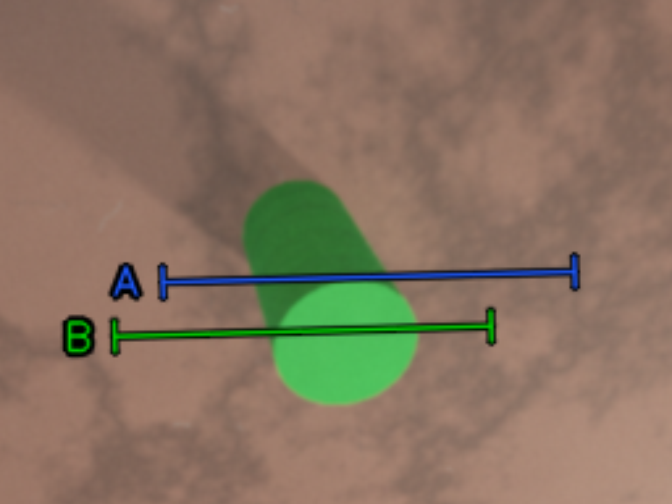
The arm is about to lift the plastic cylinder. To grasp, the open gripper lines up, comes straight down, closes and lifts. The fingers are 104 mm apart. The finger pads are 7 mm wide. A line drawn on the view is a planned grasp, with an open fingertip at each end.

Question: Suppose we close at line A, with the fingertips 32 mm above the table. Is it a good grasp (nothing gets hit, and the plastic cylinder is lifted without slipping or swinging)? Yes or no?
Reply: Yes
